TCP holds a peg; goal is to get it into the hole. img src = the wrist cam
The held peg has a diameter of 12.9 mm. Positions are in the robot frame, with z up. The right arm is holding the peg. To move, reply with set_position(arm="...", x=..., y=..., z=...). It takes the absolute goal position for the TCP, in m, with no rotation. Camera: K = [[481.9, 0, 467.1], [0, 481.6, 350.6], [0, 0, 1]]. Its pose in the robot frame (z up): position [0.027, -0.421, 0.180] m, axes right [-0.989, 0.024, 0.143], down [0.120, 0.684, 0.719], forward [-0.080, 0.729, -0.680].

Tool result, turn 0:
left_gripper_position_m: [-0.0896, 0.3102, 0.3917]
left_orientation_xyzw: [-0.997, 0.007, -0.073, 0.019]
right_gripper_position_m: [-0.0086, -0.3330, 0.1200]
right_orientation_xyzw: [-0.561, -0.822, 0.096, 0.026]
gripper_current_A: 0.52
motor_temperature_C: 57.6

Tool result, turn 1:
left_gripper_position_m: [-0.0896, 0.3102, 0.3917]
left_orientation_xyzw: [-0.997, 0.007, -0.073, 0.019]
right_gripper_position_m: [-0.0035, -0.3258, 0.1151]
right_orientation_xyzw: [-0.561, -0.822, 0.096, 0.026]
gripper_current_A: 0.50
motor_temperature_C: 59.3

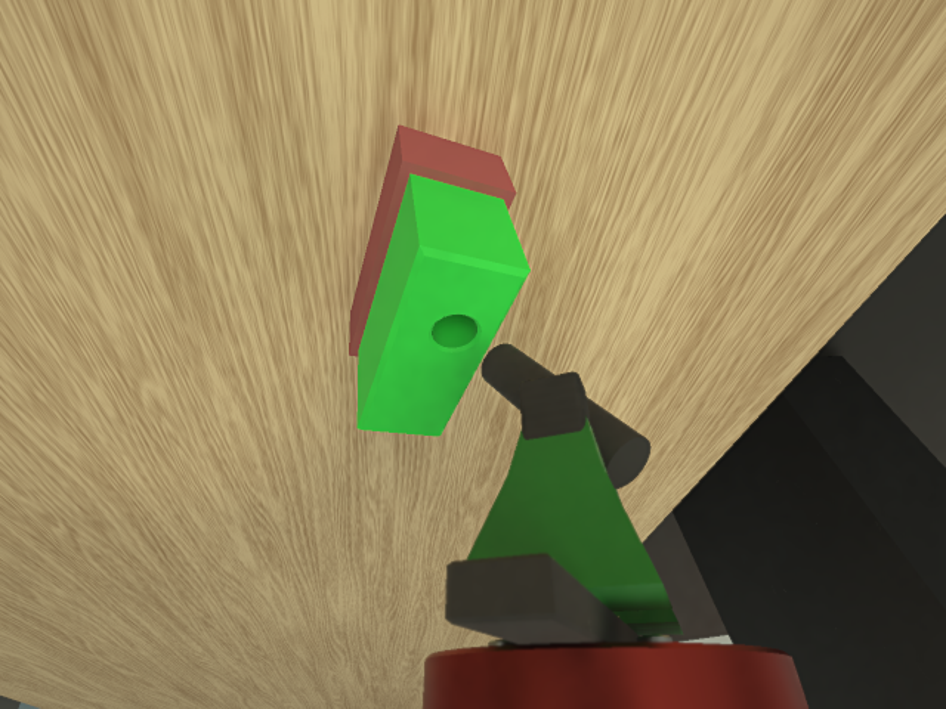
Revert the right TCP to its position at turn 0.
set_position(arm="right", x=-0.0086, y=-0.3330, z=0.1200)
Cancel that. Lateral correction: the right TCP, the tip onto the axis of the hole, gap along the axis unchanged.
set_position(arm="right", x=0.0073, y=-0.3214, z=0.1151)
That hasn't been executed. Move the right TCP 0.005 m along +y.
set_position(arm="right", x=-0.0035, y=-0.3208, z=0.1151)
